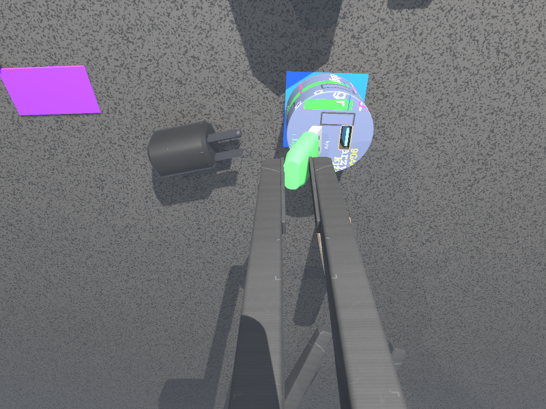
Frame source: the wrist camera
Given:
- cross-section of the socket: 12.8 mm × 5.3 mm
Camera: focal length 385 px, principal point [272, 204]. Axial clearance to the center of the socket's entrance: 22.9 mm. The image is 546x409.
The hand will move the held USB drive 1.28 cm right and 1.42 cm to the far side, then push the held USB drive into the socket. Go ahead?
No. Swing the held USB drive's rear end 17° right and 8° to the far side, pivoting on its tip. Turn it 5° clockwise, as seen from its rear end. Then make that move, and guide it straight in.

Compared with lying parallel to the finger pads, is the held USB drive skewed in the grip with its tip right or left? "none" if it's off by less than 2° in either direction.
right

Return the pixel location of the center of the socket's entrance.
[345, 137]

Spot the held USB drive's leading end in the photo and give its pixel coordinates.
[316, 138]

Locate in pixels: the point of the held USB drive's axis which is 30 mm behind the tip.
[297, 166]

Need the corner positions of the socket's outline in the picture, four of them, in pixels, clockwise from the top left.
[341, 125], [352, 126], [348, 149], [338, 149]

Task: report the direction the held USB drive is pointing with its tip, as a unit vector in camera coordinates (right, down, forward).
[0.33, -0.49, 0.81]

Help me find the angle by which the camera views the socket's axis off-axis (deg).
25°

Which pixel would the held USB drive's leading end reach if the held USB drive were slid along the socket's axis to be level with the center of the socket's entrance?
[313, 120]

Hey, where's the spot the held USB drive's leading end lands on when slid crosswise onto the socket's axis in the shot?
[352, 157]
